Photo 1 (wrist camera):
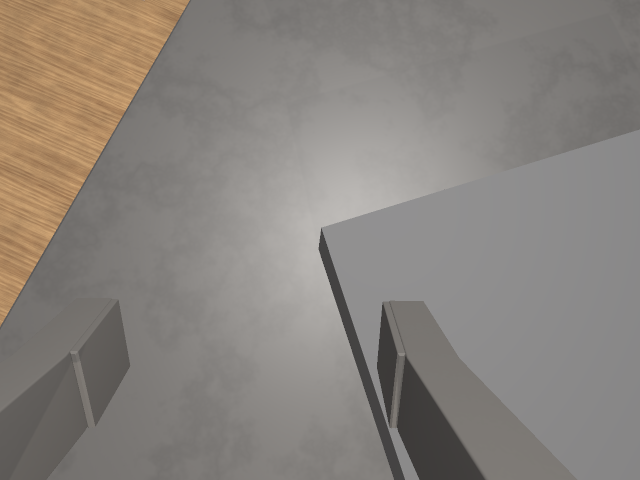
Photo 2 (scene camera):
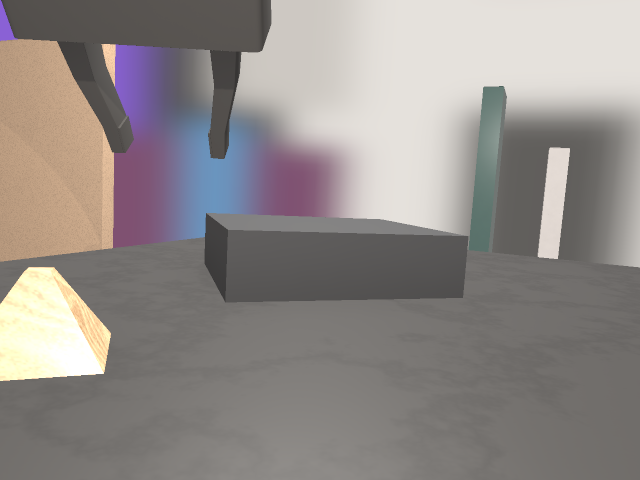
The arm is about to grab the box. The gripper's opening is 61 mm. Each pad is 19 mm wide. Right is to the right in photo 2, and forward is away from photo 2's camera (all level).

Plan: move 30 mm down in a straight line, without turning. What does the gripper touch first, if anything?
Nothing
